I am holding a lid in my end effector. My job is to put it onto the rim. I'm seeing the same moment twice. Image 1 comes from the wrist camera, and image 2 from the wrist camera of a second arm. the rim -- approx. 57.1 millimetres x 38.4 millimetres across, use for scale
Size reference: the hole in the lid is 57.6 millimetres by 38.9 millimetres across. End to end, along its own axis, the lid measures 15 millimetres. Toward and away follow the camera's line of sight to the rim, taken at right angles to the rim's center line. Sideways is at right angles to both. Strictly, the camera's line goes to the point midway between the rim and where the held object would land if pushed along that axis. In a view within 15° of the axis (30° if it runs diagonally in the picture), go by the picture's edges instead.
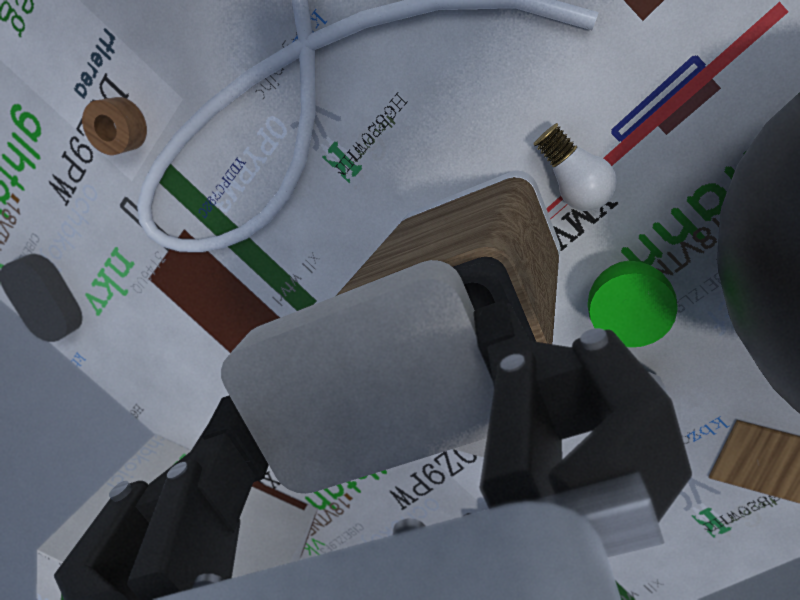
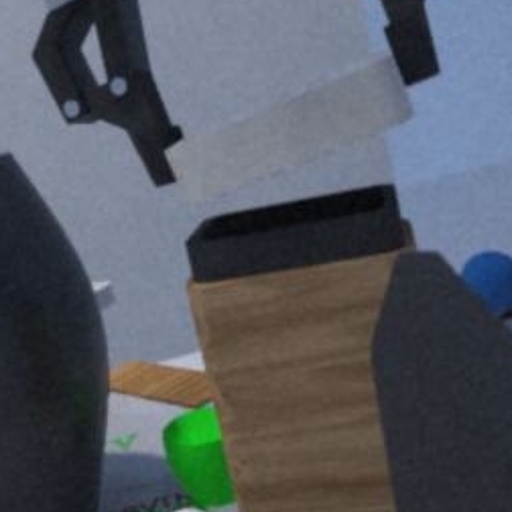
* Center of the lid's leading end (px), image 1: (371, 366)
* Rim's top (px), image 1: (424, 357)
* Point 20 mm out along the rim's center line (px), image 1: (406, 396)
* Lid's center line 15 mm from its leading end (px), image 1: (361, 394)
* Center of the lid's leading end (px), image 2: (300, 153)
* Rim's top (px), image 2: (291, 213)
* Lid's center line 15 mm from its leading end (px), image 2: (279, 100)
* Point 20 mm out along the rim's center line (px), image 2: (277, 143)
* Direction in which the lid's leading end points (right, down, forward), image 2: [0.41, 0.90, 0.16]
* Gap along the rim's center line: 17.1 mm
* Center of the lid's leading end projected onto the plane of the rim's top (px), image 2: (313, 215)
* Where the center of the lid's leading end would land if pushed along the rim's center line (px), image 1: (389, 335)
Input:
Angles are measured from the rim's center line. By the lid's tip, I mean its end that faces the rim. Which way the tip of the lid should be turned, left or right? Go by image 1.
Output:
It should be turned to the right.
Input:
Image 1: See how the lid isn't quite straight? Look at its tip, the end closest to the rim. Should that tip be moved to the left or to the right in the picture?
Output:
Right
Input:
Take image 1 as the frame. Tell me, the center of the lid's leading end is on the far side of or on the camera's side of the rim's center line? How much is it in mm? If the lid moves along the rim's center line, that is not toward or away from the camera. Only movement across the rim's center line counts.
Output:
Camera's side, 1.2 mm
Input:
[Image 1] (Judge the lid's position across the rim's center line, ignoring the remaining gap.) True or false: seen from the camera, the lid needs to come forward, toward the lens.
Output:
False
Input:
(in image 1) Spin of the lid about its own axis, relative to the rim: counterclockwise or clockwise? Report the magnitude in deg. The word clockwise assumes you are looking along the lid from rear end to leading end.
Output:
Clockwise, 1 deg
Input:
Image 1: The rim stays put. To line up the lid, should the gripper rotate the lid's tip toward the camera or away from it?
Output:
Rotate the tip 9° toward the camera.
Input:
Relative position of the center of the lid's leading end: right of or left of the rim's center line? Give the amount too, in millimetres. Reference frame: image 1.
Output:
Left, 11.5 mm
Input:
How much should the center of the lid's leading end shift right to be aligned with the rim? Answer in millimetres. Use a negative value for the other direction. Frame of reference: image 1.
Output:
+11.5
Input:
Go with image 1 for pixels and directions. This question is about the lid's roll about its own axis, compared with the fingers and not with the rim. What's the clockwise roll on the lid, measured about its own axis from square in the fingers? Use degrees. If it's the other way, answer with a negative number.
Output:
-1
